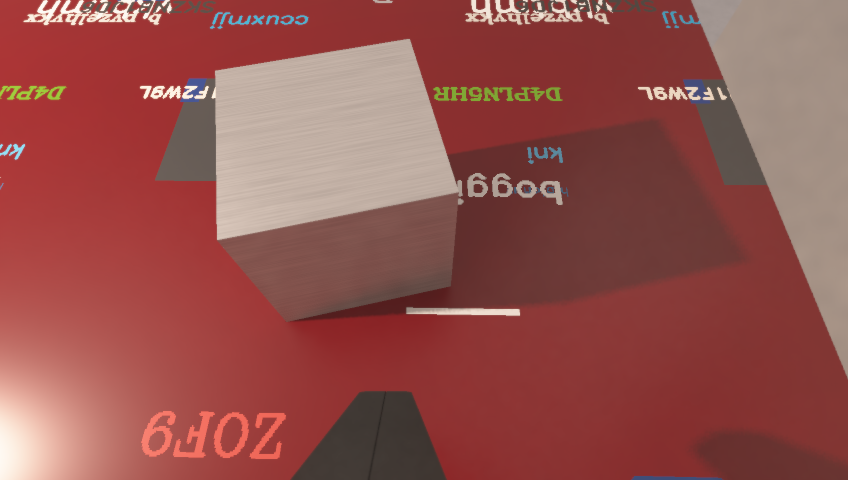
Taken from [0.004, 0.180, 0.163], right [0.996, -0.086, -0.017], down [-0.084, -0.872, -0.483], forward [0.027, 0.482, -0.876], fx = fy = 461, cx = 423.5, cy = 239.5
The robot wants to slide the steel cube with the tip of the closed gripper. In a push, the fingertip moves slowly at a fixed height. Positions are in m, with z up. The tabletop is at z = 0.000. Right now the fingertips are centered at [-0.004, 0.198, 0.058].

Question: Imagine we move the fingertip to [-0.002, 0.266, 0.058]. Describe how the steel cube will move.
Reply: It slides, and turns counterclockwise by about 15° (seen from above).
